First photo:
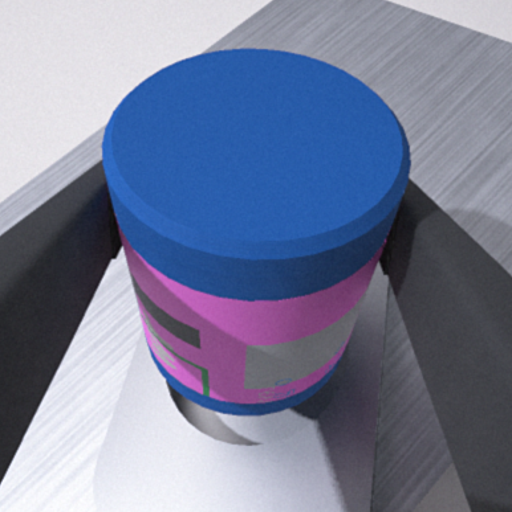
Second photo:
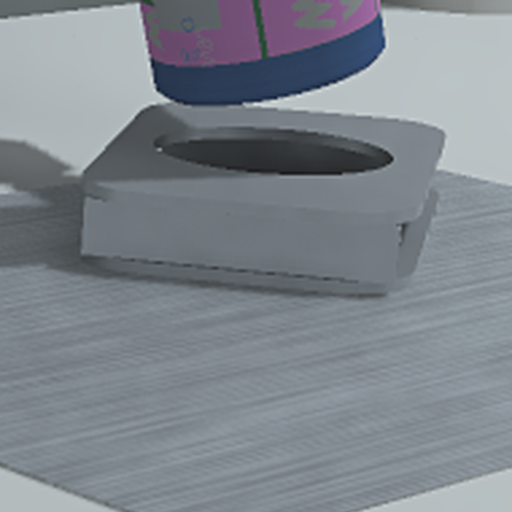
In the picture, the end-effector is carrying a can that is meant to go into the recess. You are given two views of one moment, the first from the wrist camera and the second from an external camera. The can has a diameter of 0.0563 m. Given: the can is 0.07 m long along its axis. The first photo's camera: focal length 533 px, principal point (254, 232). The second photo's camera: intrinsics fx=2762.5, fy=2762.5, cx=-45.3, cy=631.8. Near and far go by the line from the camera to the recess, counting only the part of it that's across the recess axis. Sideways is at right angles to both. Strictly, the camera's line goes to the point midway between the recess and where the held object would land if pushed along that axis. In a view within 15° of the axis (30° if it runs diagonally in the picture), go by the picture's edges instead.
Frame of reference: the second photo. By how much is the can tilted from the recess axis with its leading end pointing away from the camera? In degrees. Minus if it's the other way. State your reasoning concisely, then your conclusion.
If it were straight, the can would be seen about 81° from end-on
It's seen about 76° from end-on
Its top leans 81 - 76 = 5° nearer to the camera, so its leading end points further from the camera
Final answer: 5
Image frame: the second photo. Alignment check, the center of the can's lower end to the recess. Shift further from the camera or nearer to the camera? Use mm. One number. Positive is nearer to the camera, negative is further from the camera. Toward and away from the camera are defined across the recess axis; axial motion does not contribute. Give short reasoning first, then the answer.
The second photo: leading end at (270, 72), recess at (273, 150)
The first photo: leading end at (246, 320), recess at (253, 347)
Let g be the gap along the axis, d the offset away from the second photo's camera, and s the offset to the right in the second photo
s ≈ -2.1 mm
In the second photo it looks 18.5 mm out along the axis: 0.98 g + 0.19 d = 18.5
In the first photo it looks 7.5 mm out along the axis: 0.44 g - 0.76 d + 0.48 s = 7.5
Solving: g = 18.9 mm, d = -0.2 mm
Final answer: -0.2
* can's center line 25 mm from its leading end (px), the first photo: (249, 269)
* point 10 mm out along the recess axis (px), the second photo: (276, 109)
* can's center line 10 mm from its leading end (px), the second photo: (264, 32)
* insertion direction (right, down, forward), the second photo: [-0.04, 0.93, 0.36]
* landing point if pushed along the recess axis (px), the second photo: (264, 149)
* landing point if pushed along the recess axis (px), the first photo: (260, 346)
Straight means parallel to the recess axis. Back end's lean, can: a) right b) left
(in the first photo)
a
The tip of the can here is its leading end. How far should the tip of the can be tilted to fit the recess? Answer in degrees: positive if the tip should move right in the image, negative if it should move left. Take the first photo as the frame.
+15°
